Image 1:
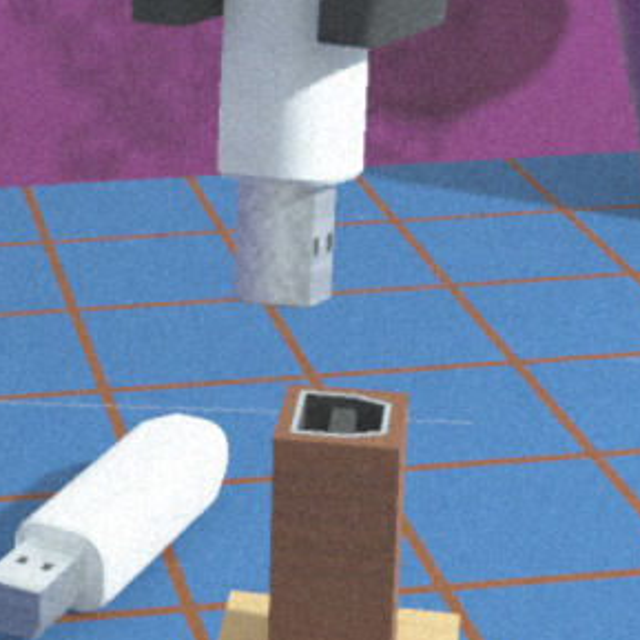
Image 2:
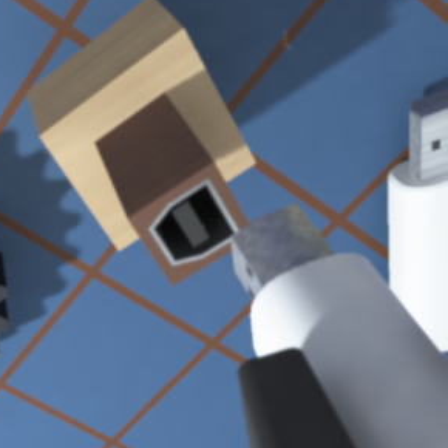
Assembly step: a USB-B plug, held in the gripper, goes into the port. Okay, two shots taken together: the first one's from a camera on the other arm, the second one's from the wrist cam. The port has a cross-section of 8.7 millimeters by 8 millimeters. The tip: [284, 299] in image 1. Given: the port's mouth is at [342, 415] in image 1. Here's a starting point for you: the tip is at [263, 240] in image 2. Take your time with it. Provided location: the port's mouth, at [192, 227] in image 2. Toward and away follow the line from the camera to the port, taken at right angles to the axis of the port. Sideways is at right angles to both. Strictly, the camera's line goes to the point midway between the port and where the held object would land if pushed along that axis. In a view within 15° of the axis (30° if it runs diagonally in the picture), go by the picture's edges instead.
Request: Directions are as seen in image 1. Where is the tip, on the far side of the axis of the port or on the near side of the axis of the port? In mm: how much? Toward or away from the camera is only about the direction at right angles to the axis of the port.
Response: Far side, 0.3 mm
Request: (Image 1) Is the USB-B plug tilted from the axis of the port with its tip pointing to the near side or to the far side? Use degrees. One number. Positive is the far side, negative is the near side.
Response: -11.6
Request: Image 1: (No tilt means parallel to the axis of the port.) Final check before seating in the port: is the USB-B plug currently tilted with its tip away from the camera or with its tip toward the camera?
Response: It is tilted with its tip 11.6° toward the camera.
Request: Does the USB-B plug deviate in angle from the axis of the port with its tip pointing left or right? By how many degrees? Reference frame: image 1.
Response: Left, 0.8°
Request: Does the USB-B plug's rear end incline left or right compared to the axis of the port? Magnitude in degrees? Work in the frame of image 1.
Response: Right, 0.8°
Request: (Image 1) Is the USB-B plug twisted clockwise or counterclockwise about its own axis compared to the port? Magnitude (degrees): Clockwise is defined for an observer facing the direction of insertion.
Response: Clockwise, 15.8°
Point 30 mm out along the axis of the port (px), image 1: [352, 120]
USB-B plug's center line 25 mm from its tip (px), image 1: [295, 38]
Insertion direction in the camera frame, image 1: [0.02, 0.94, 0.33]
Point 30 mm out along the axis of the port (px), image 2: [265, 356]
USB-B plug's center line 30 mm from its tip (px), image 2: [393, 432]
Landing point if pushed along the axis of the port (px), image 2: [234, 199]
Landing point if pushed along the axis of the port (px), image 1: [281, 411]
